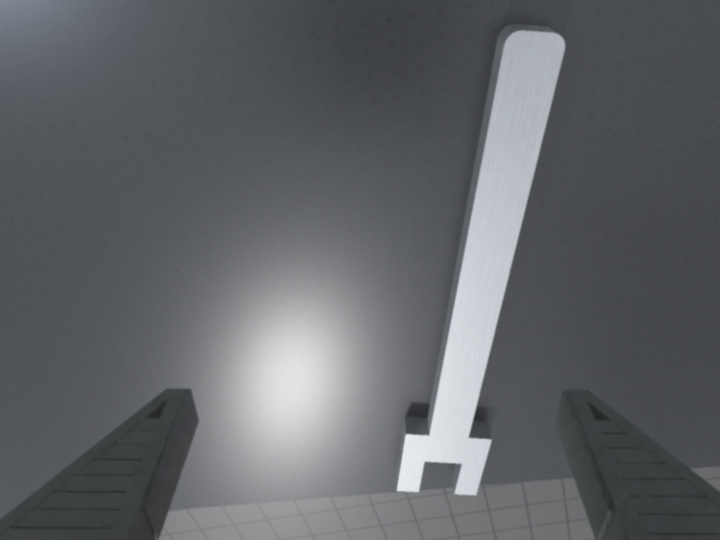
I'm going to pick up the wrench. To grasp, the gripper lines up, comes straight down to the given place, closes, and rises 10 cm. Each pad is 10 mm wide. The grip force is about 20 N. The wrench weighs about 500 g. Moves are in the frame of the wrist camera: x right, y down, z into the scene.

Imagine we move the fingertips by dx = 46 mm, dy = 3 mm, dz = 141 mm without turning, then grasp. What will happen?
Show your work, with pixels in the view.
Open fingertips: (384, 337) and (551, 338)
Their height above the table: 6 mm
Way in: clear.
The fingers overlap it by 5 mm from their tips.
Width at the pads: 20 mm
Once gripped, the pads press on it about 5° from head-on.
Weight: about 500 g
Center of mass: (467, 334), 2 mm horizontally from the middle of where it's gripped
The pads can hold that.
Answer: It's held firmly, and lifts cleanly.
